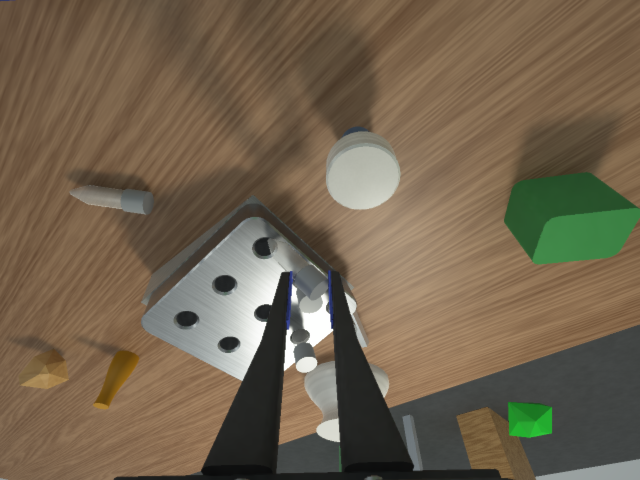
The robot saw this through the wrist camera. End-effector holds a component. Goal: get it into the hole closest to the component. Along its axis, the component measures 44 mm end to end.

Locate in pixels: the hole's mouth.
(265, 248)
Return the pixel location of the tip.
(269, 240)
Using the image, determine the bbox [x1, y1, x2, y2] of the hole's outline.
[254, 239, 275, 257]
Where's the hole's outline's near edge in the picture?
(263, 239)
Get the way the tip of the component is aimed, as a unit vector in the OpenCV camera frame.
[-0.66, -0.57, 0.48]
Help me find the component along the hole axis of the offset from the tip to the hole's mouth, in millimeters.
1 mm
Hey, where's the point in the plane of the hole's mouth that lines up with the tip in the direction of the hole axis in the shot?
(269, 239)
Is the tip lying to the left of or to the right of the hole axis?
Right
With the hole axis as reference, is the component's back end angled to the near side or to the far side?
Far side
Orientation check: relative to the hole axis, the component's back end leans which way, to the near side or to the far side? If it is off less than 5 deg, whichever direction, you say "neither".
Far side
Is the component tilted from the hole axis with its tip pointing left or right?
Left
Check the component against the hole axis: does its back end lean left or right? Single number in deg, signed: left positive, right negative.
-27.5
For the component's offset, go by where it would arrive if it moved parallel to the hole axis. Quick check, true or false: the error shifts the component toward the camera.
True
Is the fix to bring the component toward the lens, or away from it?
Away from the lens, 5 mm.
